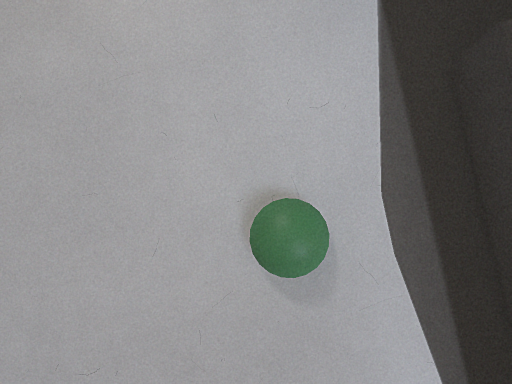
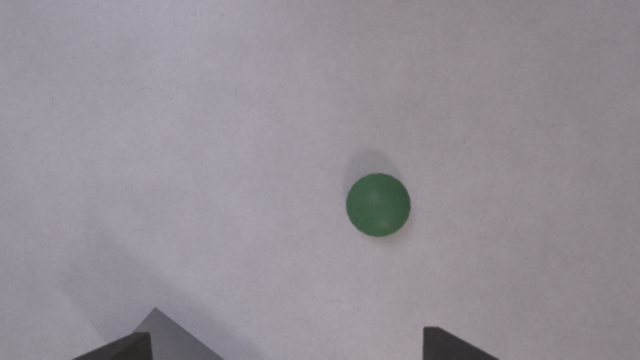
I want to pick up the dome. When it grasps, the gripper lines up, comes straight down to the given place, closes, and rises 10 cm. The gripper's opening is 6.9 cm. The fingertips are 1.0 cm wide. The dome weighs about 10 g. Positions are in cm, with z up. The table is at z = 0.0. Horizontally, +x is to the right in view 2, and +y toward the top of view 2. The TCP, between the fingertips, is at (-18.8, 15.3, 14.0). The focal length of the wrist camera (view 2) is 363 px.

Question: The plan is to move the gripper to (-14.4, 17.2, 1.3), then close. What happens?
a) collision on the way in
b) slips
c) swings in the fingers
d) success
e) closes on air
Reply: b

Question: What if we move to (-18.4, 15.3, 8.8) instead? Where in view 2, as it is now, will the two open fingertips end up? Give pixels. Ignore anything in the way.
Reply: (221, 268) and (395, 265)

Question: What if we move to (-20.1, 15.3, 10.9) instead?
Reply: (156, 292) and (358, 288)

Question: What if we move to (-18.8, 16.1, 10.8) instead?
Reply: (194, 269) and (397, 265)

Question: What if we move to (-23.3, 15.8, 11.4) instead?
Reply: (48, 286) and (261, 282)

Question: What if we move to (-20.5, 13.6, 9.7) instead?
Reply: (162, 320) and (343, 317)
